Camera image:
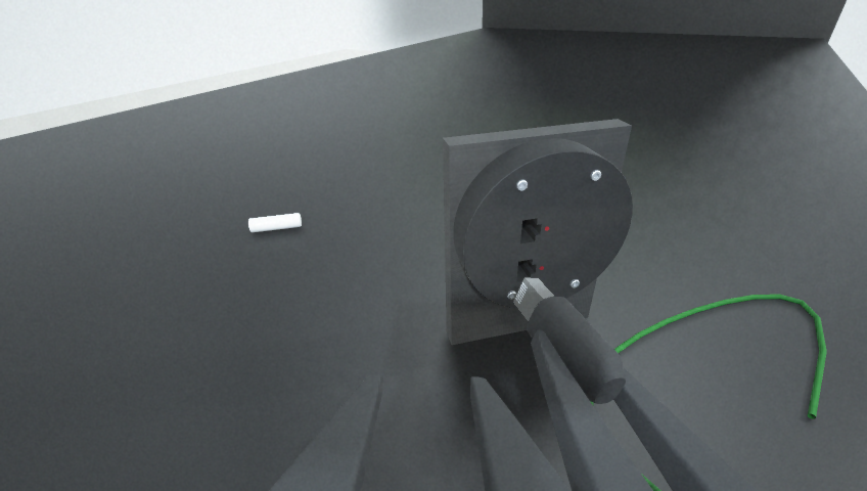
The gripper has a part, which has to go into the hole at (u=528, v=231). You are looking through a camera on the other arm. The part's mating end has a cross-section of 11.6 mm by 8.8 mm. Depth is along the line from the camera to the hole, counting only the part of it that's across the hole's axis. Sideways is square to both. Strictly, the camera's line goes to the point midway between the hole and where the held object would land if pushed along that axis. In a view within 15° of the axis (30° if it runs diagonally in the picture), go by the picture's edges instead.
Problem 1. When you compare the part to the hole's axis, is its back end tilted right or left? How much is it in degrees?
right, 5°
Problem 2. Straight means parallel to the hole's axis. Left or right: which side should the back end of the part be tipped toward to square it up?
Left
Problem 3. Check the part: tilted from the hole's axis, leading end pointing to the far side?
no
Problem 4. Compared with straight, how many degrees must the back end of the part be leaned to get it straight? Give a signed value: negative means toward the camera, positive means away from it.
-3°
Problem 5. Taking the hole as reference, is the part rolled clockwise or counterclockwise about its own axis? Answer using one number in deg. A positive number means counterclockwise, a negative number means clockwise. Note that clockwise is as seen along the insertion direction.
-20
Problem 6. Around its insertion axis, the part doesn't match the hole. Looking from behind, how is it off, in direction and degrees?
Clockwise by 20°
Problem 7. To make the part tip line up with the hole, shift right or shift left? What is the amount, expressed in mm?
right, 15.4 mm
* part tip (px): [525, 290]
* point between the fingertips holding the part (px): [559, 336]
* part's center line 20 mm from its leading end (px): [554, 324]
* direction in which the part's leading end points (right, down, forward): [-0.33, -0.51, 0.80]
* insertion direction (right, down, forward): [-0.23, -0.52, 0.82]
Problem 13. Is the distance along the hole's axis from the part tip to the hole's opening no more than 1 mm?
no
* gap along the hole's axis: 28.0 mm
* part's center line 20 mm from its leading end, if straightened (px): [549, 325]
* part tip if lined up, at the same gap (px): [559, 267]
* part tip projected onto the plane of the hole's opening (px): [499, 251]
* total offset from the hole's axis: 15.4 mm
